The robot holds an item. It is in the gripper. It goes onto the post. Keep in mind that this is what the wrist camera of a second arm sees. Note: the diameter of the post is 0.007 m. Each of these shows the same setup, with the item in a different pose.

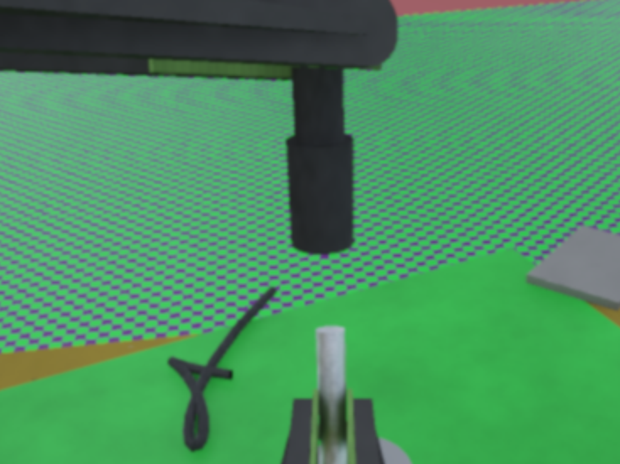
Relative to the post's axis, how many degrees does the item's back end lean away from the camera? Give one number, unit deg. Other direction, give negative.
-14.1
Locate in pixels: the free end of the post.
(330, 329)

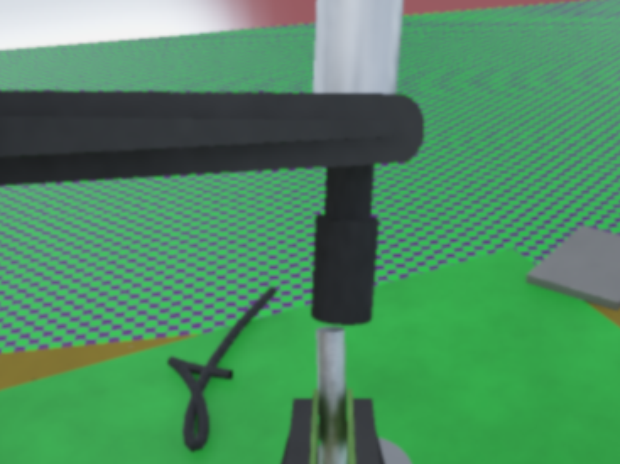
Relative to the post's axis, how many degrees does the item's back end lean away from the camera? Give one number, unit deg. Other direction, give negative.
-2.1
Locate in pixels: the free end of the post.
(330, 329)

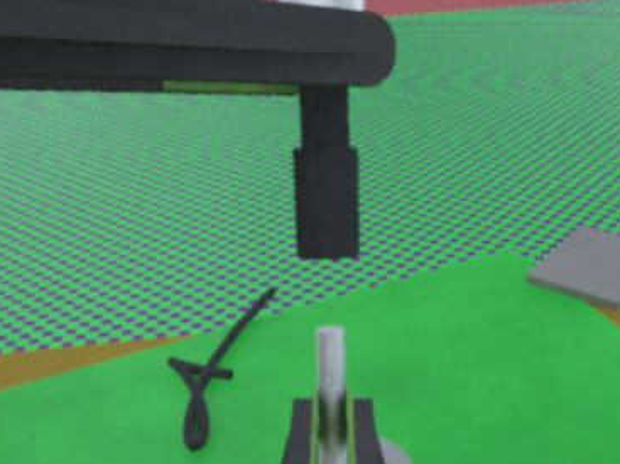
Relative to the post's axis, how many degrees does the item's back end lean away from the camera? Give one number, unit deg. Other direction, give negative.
0.0
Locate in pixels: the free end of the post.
(330, 329)

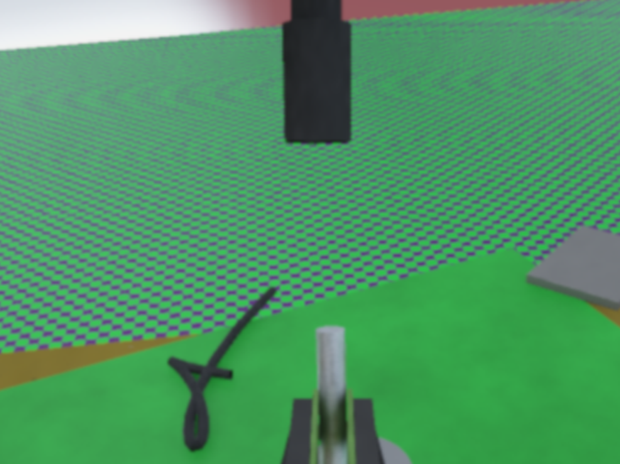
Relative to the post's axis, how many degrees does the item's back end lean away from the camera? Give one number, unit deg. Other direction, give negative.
1.2
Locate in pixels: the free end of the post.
(330, 329)
